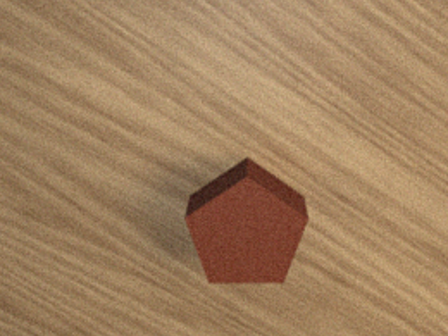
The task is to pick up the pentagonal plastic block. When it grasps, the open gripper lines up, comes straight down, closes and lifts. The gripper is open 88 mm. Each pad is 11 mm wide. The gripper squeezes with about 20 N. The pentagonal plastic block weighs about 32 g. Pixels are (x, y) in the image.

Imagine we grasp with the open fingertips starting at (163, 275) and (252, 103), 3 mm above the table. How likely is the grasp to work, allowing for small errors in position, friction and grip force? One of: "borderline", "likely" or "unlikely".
unlikely
